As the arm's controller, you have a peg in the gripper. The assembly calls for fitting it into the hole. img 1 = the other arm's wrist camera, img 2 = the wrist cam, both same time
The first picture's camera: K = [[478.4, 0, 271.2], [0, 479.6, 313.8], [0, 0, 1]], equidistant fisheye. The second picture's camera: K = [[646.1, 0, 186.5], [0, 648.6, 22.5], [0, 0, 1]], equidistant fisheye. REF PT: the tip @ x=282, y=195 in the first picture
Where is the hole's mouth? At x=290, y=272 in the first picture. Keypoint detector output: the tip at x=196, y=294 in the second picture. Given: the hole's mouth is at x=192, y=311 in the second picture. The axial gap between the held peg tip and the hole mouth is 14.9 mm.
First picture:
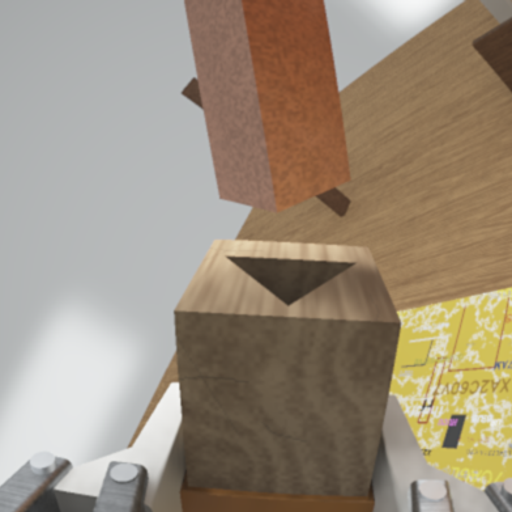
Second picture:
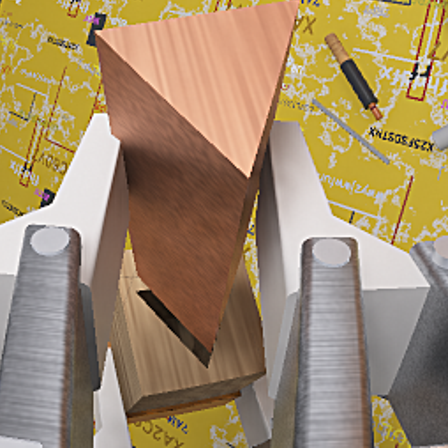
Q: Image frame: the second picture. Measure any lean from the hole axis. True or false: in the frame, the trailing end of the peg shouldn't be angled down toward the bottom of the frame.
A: True

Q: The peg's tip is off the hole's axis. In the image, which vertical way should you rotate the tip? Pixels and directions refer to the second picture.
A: Down

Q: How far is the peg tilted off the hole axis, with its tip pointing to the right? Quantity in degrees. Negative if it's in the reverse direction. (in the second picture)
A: +11

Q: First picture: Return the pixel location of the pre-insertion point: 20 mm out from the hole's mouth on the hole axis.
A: x=295, y=169

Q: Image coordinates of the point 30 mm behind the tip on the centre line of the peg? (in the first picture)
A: x=256, y=36

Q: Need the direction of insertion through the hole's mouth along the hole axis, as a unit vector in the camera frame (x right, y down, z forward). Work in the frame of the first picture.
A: [-0.03, 0.91, 0.42]

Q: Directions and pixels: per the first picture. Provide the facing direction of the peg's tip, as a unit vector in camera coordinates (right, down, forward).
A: [0.16, 0.91, 0.39]

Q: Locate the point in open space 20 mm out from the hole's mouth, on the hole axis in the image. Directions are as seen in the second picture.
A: x=210, y=288

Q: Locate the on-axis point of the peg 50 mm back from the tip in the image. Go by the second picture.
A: x=203, y=215

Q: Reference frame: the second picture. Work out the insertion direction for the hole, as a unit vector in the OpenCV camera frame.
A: [-0.20, 0.65, 0.73]

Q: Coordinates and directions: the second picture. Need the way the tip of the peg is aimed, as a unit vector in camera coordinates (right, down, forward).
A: [-0.01, 0.65, 0.76]

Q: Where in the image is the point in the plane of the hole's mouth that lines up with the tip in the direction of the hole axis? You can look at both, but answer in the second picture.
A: x=184, y=310

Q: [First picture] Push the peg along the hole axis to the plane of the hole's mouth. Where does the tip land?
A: x=279, y=270

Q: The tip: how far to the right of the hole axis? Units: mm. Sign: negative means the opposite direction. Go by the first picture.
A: -2.1

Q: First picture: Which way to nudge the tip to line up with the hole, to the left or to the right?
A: Right

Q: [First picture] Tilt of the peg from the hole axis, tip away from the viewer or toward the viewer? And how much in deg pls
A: Toward, 1°
